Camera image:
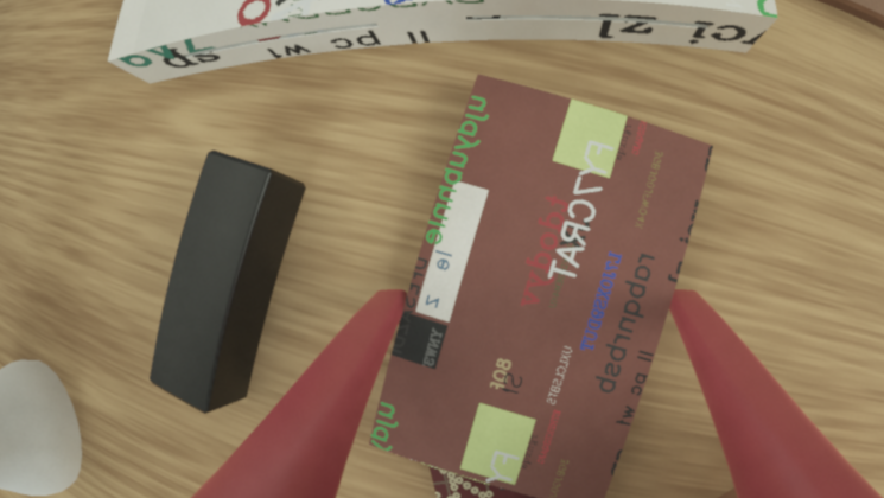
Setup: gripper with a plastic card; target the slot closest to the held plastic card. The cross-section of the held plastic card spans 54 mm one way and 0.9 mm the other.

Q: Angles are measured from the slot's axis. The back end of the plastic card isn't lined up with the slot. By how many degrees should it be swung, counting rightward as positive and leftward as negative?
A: +17°
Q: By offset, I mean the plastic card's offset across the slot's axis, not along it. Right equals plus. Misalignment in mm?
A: 0.9 mm
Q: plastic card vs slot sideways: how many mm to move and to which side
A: 0.9 mm, left
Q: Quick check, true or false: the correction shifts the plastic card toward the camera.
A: True
